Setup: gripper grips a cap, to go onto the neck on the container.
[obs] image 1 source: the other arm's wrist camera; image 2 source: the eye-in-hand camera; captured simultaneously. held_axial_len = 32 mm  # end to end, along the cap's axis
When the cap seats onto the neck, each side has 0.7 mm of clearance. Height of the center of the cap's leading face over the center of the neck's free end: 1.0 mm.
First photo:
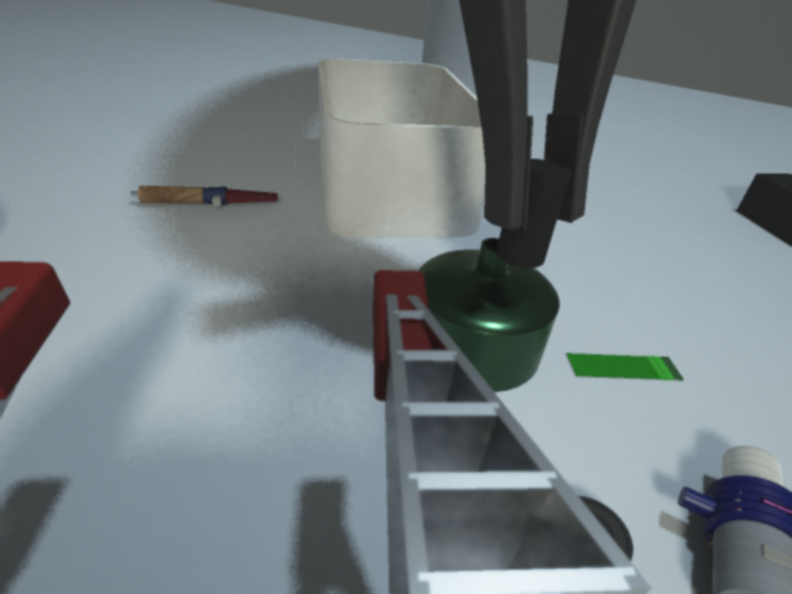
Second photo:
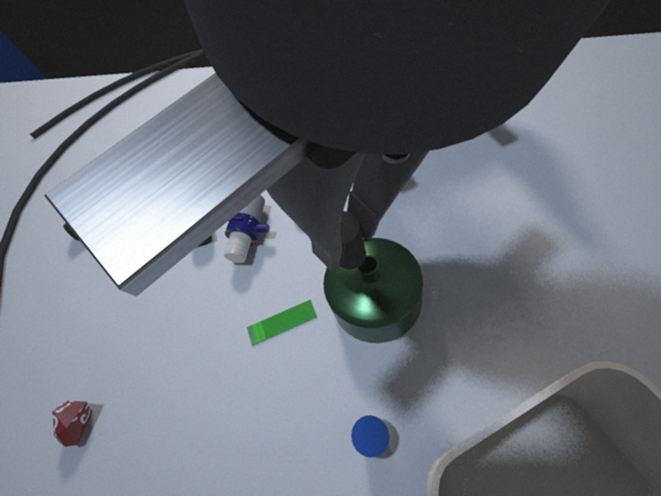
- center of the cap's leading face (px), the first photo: [519, 257]
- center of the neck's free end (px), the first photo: [496, 245]
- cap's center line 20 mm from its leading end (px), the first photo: [534, 202]
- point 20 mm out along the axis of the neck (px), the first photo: [508, 193]
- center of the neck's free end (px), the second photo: [368, 264]
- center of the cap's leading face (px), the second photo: [350, 254]
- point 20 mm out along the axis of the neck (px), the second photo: [363, 245]
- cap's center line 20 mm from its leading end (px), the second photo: [344, 238]
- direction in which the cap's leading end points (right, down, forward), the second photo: [0.20, 0.40, 0.90]
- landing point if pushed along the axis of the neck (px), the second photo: [350, 255]
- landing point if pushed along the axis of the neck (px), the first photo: [519, 259]

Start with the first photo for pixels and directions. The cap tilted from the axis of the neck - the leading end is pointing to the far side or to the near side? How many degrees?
6° to the near side

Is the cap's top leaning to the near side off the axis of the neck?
no

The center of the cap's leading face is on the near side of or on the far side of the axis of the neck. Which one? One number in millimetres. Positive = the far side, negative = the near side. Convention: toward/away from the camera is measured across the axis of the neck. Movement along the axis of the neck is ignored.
-7
